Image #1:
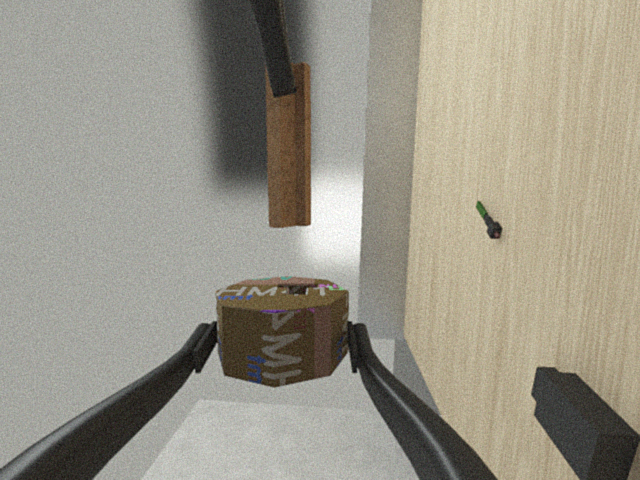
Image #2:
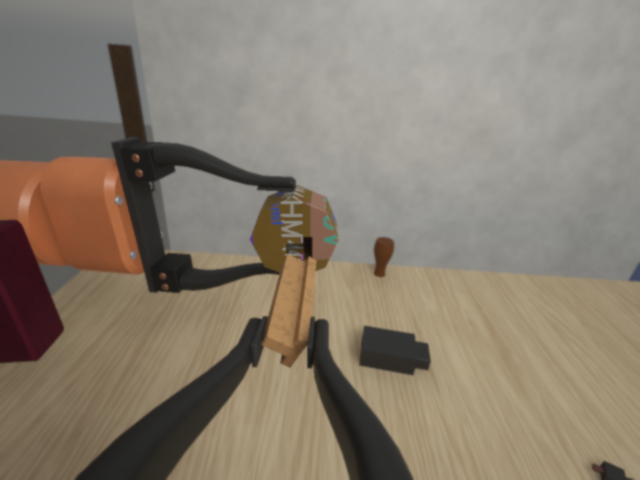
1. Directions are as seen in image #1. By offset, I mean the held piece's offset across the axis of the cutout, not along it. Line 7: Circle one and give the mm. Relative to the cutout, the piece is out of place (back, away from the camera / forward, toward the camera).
Back, away from the camera, 1.7 mm
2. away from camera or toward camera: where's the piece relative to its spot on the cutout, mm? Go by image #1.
away from camera, 1.7 mm
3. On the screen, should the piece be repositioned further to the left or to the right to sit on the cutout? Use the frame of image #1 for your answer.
It should be repositioned further to the right.
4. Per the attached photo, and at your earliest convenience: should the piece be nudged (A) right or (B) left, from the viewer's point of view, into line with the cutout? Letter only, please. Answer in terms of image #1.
A
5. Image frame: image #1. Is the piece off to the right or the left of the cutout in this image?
The left
